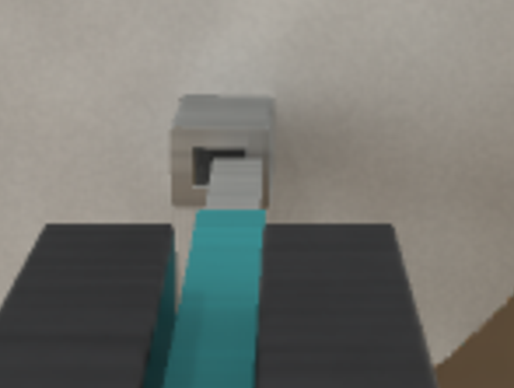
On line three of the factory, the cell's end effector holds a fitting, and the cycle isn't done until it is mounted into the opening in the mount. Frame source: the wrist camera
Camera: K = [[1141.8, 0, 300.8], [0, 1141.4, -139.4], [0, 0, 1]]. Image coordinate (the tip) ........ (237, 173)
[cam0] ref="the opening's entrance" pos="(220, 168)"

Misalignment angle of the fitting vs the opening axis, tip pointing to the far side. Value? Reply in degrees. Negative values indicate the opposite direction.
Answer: -1.7
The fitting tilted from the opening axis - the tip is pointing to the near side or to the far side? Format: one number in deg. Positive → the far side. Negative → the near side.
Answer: -1.7
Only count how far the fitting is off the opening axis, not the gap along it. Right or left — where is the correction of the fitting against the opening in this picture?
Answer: Left
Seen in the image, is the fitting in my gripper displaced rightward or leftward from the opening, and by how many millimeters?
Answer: Rightward, 1.7 mm
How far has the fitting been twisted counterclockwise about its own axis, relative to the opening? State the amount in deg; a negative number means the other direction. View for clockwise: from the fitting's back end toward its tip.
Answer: 0.0
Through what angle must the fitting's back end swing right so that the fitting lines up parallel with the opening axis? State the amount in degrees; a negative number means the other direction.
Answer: -2.4
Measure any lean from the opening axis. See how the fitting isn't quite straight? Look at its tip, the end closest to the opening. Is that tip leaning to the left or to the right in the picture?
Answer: Left
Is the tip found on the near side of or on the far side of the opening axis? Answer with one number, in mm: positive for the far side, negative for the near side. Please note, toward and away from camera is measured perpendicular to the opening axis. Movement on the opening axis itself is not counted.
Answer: -0.4
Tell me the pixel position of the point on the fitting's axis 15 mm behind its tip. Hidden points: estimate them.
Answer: (227, 264)
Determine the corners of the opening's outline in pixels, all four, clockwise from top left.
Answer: (193, 148), (246, 149), (246, 187), (193, 186)
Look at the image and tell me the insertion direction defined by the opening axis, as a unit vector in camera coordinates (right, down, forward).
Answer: [0.04, -0.18, 0.98]
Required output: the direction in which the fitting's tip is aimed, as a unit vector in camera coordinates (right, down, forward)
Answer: [0.00, -0.22, 0.98]
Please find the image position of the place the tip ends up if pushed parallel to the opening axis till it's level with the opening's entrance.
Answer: (238, 168)
